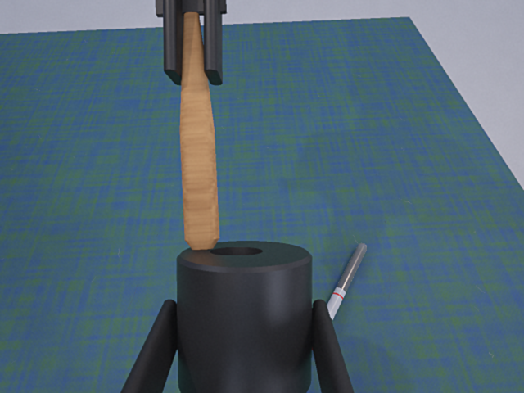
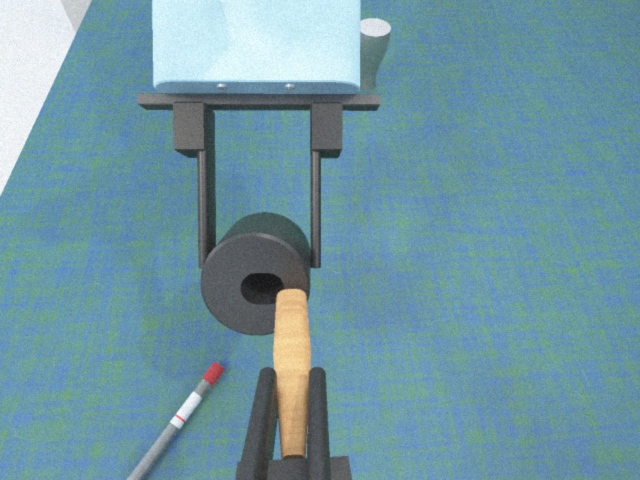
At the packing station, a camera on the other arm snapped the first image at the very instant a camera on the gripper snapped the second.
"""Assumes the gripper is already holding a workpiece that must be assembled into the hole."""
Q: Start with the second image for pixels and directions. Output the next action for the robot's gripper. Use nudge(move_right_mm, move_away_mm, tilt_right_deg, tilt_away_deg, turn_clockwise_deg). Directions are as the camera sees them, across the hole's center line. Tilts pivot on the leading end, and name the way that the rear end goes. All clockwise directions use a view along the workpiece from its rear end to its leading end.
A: nudge(-14.5, 0.5, -4, -4, 0)
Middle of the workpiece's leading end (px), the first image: (202, 248)
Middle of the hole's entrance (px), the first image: (236, 251)
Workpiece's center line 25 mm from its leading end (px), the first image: (199, 188)
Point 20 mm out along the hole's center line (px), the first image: (236, 202)
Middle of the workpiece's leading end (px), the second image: (291, 294)
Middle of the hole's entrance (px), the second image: (262, 288)
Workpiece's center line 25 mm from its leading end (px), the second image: (291, 320)
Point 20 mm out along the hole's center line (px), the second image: (257, 305)
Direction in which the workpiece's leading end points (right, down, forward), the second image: [-0.07, -0.34, 0.94]
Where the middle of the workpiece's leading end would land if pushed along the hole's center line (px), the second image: (291, 293)
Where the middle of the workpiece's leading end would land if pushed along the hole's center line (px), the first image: (202, 249)
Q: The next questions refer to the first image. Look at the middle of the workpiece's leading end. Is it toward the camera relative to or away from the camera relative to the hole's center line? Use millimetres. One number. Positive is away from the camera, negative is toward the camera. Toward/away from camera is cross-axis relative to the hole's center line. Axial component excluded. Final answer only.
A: 4.4
